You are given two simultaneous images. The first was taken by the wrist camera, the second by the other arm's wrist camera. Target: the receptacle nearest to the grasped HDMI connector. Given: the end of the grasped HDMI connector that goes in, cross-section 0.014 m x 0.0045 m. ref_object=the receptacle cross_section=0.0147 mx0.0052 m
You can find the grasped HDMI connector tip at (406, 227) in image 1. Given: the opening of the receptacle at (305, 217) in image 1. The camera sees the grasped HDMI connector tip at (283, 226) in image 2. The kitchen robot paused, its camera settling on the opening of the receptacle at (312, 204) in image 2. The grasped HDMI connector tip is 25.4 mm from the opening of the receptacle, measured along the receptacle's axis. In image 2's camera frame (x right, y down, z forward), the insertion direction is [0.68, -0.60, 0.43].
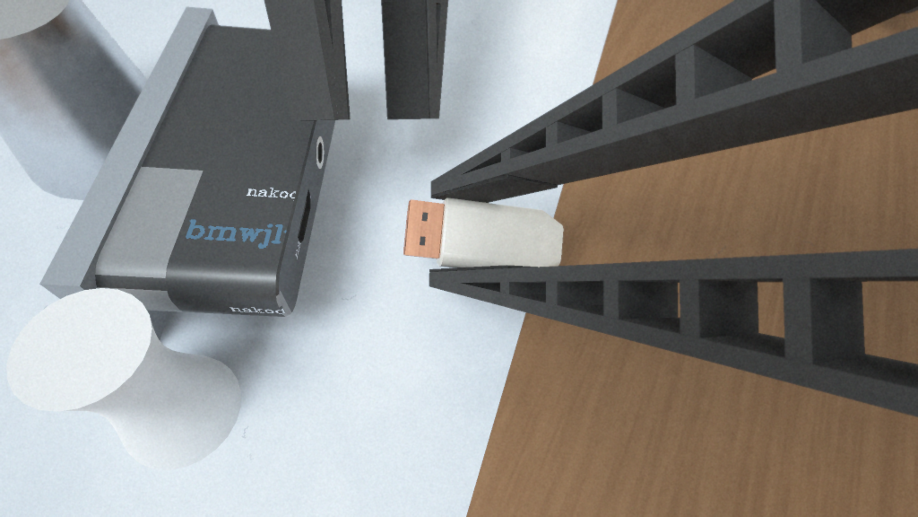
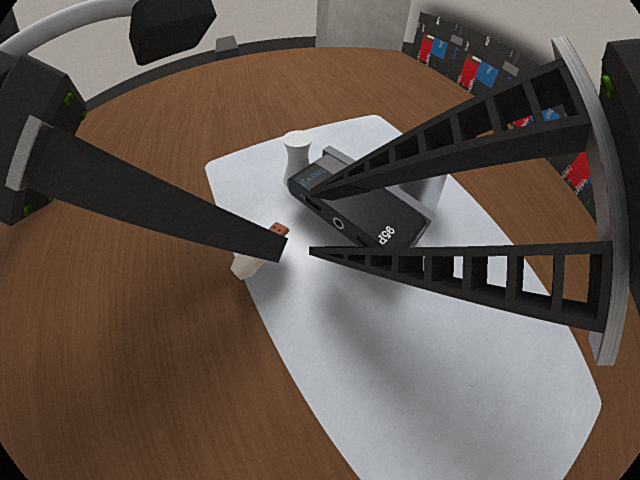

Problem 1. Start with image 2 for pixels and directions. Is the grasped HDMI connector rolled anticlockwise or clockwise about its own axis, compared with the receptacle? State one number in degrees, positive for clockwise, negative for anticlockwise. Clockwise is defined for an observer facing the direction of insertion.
-28
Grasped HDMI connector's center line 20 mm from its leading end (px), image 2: (260, 249)
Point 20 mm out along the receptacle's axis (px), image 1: (385, 222)
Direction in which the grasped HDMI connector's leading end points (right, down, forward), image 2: [0.66, -0.68, 0.32]
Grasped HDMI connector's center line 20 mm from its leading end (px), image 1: (482, 236)
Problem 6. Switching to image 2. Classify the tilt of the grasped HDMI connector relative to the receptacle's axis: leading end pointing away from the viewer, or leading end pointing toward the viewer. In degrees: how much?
6° toward
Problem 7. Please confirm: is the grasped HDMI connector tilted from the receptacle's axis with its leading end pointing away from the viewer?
No
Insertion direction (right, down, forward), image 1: [-1.00, -0.06, -0.05]
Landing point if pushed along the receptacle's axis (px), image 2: (312, 204)
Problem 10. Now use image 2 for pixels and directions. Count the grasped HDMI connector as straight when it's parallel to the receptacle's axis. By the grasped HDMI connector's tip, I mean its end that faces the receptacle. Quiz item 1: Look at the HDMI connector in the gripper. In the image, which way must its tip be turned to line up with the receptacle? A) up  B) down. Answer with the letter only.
B
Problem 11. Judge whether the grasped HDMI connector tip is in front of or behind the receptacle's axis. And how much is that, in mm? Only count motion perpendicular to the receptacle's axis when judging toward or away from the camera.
1.1 mm behind
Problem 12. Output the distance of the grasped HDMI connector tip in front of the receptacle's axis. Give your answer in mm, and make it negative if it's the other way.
-1.1
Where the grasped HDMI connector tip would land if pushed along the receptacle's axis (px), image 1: (305, 222)
